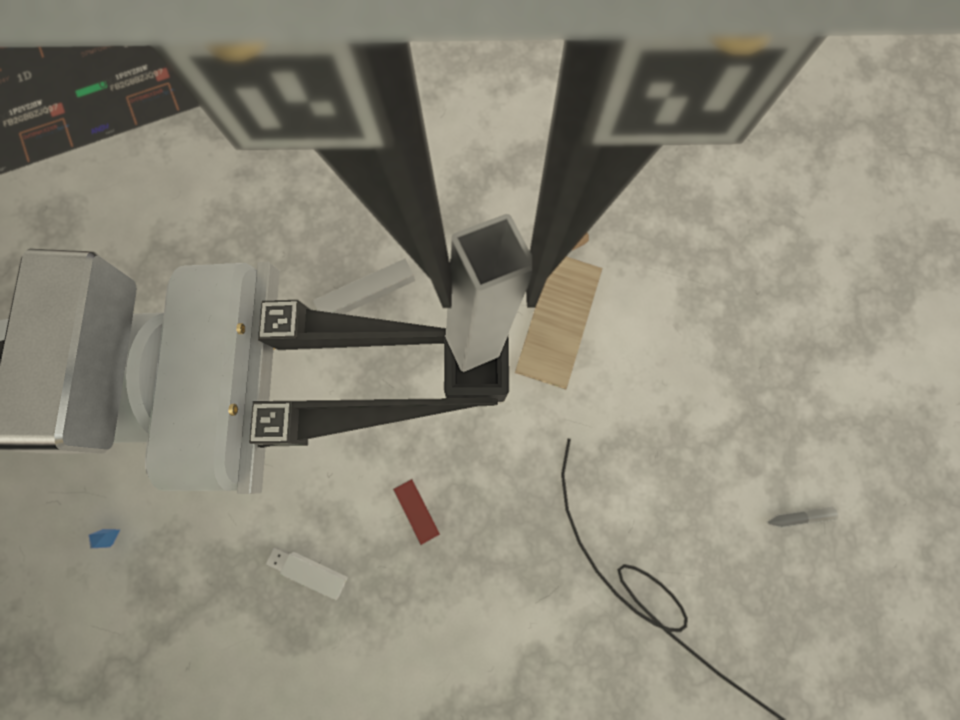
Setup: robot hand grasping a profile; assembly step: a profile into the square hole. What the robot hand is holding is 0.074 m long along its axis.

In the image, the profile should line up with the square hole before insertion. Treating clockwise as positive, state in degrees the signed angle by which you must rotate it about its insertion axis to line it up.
+25°
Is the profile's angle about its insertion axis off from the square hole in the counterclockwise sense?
Yes.
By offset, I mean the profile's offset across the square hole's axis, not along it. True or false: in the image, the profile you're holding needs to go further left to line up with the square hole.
False
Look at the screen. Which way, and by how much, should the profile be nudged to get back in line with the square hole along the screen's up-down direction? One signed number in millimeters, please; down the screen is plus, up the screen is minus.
+1 mm
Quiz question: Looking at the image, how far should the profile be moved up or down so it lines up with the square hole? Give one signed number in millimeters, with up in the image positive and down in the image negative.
-1 mm
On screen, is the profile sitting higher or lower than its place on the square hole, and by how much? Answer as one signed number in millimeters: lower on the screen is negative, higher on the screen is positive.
+1 mm
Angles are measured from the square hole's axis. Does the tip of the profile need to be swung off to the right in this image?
Yes.
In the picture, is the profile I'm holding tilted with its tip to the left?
Yes
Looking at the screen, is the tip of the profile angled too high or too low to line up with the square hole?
Too low
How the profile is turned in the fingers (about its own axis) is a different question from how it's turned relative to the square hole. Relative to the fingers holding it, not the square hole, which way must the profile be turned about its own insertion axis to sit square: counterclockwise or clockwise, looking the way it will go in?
Clockwise
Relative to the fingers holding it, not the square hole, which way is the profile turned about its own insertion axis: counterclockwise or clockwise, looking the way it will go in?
Counterclockwise
